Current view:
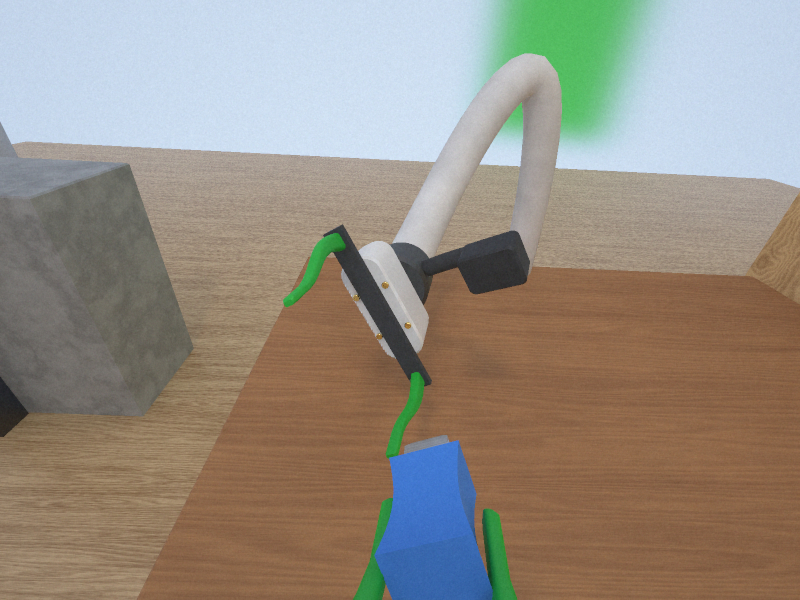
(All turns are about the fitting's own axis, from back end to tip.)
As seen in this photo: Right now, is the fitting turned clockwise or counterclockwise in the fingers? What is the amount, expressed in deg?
20° counterclockwise
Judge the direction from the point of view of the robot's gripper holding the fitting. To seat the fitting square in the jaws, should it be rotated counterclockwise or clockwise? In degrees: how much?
20° clockwise
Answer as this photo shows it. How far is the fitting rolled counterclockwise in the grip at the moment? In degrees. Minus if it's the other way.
20
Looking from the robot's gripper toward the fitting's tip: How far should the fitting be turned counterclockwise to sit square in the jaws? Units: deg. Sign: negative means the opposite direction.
-20
